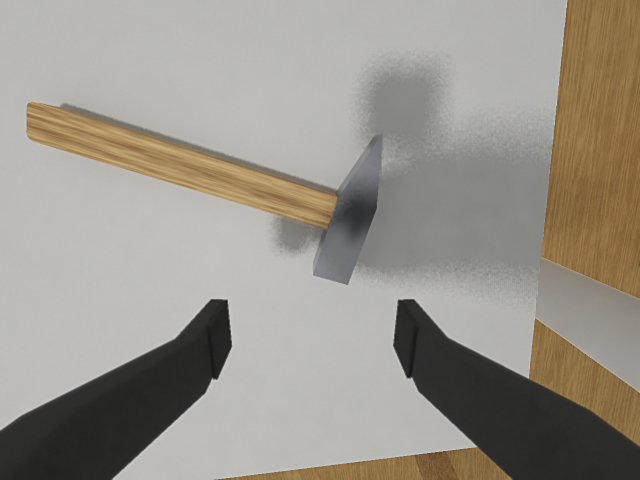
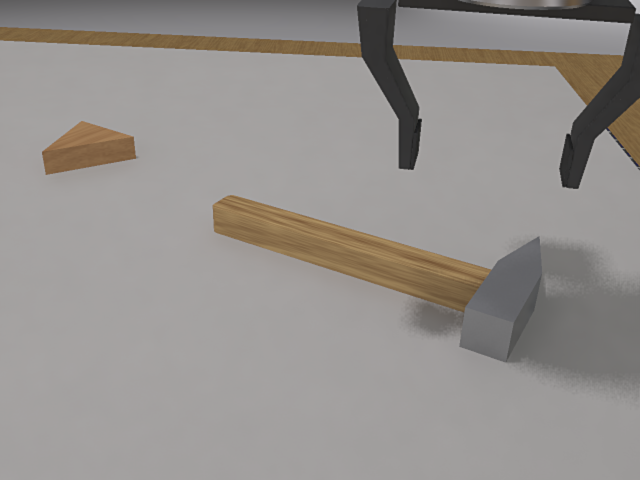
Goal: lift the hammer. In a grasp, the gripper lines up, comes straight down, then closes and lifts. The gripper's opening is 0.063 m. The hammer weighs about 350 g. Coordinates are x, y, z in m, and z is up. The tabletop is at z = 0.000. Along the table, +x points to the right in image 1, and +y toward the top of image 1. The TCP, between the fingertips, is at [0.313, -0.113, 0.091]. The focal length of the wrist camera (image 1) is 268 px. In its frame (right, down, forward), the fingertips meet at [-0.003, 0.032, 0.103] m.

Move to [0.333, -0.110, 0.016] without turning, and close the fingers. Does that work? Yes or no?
Yes

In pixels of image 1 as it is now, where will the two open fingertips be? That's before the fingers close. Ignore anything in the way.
[296, 252] and [393, 252]

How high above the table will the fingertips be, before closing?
0.016 m
